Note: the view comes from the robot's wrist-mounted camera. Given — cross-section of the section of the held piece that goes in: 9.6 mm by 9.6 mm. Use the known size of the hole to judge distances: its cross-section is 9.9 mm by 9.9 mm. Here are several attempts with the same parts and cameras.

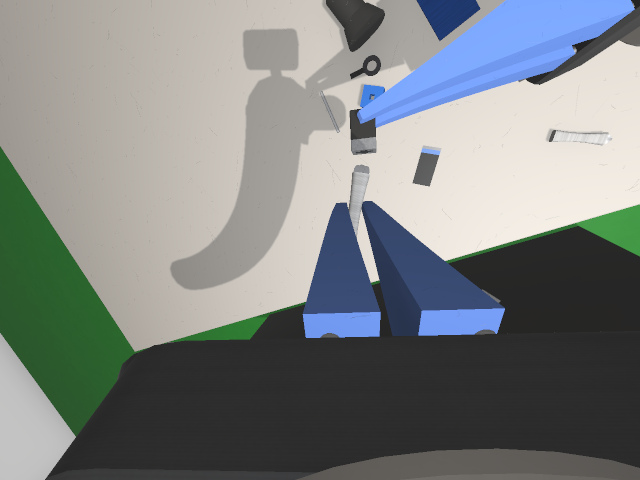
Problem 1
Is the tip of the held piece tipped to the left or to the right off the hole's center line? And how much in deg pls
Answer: right, 12°
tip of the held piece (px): (362, 166)

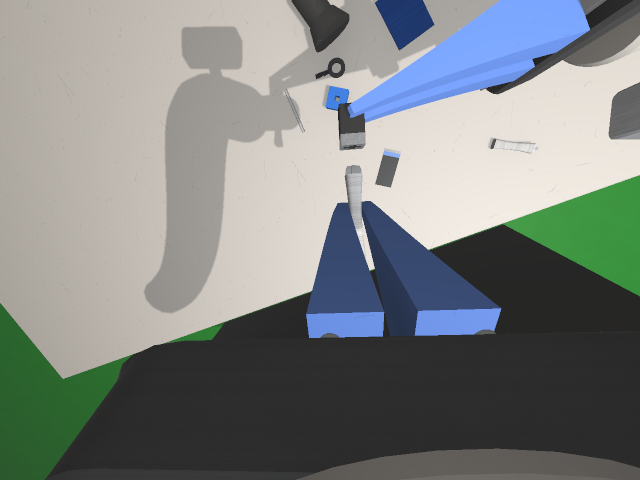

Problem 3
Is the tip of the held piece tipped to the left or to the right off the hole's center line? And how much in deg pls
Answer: 0°
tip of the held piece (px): (353, 165)
